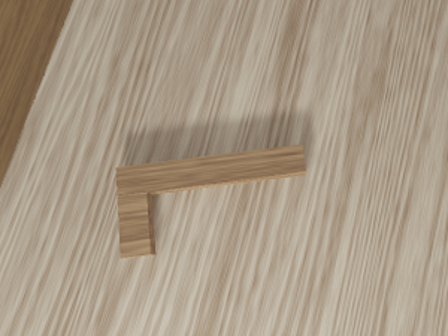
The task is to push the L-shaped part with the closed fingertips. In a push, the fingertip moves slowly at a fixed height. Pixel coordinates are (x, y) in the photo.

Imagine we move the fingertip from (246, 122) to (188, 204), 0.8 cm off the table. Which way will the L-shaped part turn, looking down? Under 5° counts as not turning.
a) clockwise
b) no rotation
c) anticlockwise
a
